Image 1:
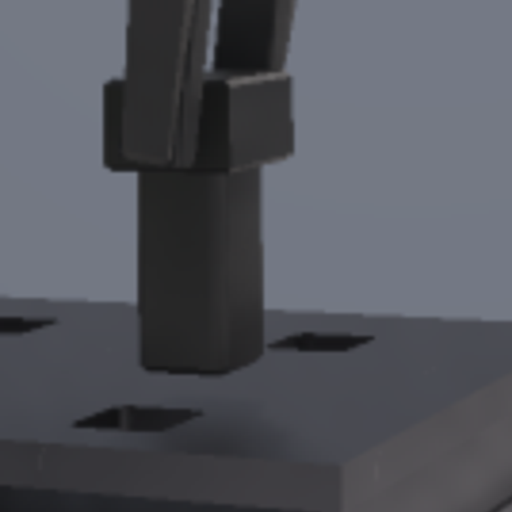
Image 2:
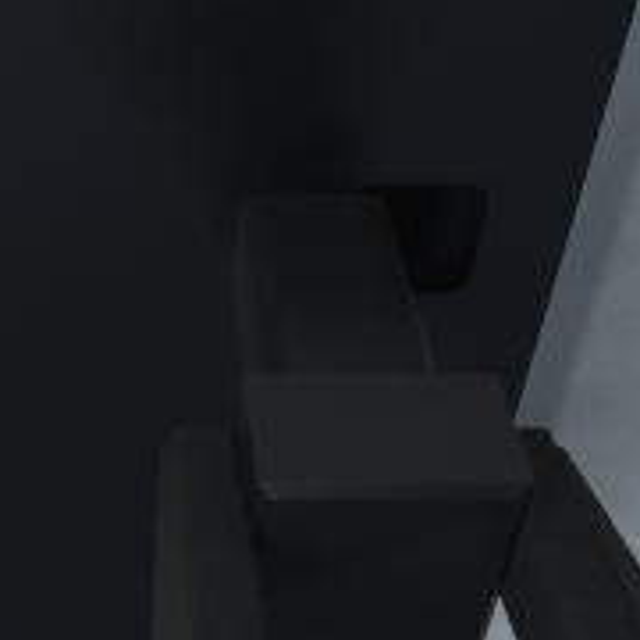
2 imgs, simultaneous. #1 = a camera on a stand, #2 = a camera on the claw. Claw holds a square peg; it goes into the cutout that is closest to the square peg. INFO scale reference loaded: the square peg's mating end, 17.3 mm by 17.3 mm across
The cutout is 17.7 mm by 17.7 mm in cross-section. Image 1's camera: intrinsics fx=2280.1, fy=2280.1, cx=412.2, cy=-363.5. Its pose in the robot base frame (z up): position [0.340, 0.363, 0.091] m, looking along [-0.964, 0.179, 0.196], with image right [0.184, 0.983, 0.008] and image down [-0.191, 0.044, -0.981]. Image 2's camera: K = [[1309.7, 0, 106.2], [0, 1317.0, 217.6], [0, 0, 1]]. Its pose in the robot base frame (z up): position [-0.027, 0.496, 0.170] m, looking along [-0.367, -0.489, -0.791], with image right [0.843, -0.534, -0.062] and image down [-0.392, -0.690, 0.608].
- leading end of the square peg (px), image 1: (202, 366)
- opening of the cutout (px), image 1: (137, 418)
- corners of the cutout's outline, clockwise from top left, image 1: (63, 426), (118, 404), (210, 411), (158, 433)
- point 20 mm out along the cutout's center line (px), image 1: (137, 294)
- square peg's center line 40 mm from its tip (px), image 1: (199, 127)
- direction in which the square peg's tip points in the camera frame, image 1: [0.02, 0.99, -0.13]
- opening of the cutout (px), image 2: (411, 240)
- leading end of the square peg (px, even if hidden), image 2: (305, 244)
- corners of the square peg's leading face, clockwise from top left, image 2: (249, 194), (375, 194), (358, 291), (239, 290)
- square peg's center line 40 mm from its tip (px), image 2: (362, 503)
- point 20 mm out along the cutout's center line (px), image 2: (445, 349)
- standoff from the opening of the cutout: 6.0 mm
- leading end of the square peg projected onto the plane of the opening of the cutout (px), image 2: (299, 213)
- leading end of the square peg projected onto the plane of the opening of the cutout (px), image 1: (202, 402)
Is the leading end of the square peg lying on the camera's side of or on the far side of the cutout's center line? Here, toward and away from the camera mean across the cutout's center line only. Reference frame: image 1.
far side
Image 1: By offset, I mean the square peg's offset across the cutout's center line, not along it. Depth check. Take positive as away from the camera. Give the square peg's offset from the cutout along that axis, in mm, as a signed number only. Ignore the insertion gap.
+10.9
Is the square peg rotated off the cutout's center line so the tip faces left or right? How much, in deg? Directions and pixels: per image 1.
0°
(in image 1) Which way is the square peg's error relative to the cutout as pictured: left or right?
Right
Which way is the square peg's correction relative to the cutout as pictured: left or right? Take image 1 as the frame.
Left
